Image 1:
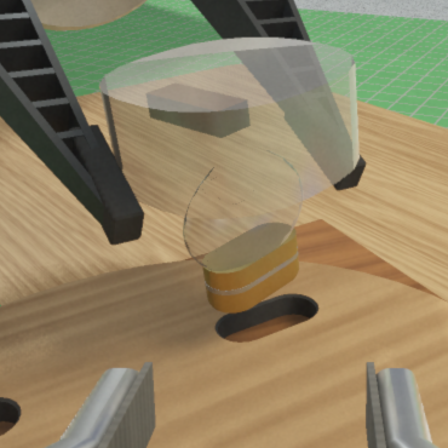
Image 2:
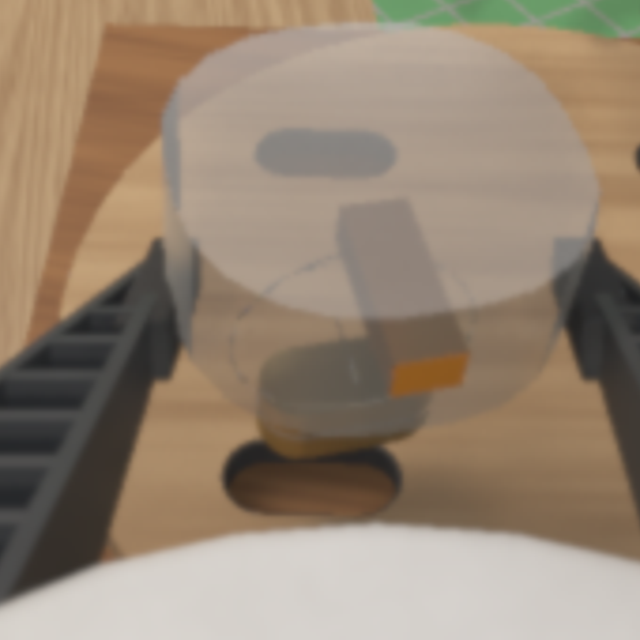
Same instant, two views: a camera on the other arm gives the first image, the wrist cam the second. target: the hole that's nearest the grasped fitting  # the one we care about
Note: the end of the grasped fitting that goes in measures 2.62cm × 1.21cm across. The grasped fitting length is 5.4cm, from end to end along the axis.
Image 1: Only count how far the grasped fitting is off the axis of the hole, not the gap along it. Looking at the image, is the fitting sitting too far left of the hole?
Yes
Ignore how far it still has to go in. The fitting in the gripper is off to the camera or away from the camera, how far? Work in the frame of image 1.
To the camera, 4.3 mm.
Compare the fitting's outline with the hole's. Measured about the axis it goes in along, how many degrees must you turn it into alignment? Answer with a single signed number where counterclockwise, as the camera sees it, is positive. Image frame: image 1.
-16 degrees
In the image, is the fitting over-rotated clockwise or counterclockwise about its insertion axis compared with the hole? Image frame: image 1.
counterclockwise
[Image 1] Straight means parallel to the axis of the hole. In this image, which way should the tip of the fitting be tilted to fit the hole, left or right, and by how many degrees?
Left, 4 degrees
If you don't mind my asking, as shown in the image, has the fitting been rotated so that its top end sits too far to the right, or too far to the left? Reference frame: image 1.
Its top end sits 4° too far to the left.
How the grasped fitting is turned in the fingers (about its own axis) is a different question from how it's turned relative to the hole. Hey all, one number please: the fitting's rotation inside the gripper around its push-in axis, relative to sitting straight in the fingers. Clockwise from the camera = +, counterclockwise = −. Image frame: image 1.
-16°
